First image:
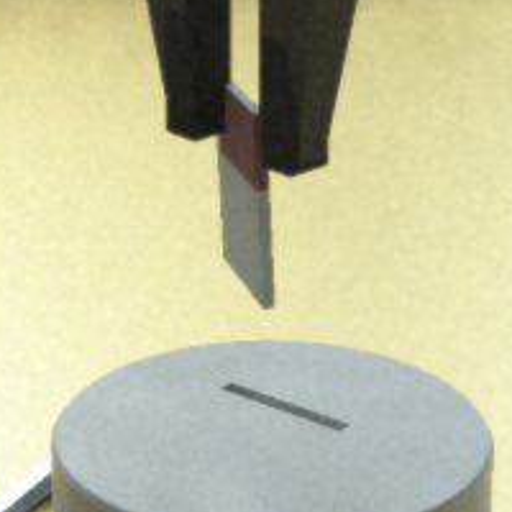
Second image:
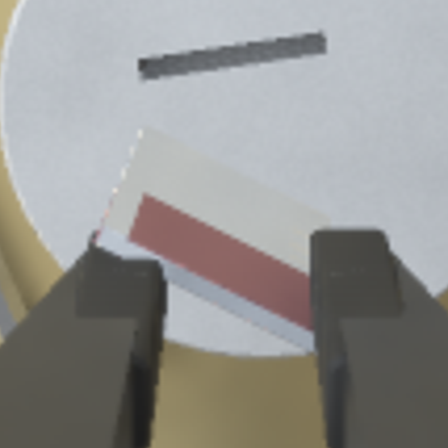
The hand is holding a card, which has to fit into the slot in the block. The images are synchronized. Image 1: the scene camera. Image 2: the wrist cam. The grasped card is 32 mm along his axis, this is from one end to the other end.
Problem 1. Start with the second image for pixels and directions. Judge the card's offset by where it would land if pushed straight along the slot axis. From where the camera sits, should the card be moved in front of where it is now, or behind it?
in front

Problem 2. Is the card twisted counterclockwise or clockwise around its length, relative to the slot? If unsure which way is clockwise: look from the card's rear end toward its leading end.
clockwise

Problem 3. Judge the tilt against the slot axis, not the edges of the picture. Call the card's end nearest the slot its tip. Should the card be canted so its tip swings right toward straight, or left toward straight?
Left

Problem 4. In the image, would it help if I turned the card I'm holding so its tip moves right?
No

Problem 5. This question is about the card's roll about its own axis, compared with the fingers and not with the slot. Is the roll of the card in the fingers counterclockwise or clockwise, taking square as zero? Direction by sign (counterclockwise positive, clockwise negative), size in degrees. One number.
-27.0
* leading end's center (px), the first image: [248, 283]
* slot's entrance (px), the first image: [284, 406]
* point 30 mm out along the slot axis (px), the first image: [283, 240]
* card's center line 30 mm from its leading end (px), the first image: [239, 105]
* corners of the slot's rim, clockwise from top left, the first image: [220, 388], [231, 382], [350, 424], [339, 431]
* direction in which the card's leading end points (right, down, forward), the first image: [0.10, 0.94, 0.32]
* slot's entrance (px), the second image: [232, 56]
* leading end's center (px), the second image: [233, 178]
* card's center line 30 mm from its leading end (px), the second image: [213, 283]
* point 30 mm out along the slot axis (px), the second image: [227, 122]
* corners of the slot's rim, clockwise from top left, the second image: [137, 59], [324, 31], [327, 53], [141, 81]
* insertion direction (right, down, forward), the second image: [0.01, -0.23, 0.97]
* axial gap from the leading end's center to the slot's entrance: 25.1 mm
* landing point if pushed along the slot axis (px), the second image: [236, 115]
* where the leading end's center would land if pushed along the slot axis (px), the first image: [250, 422]
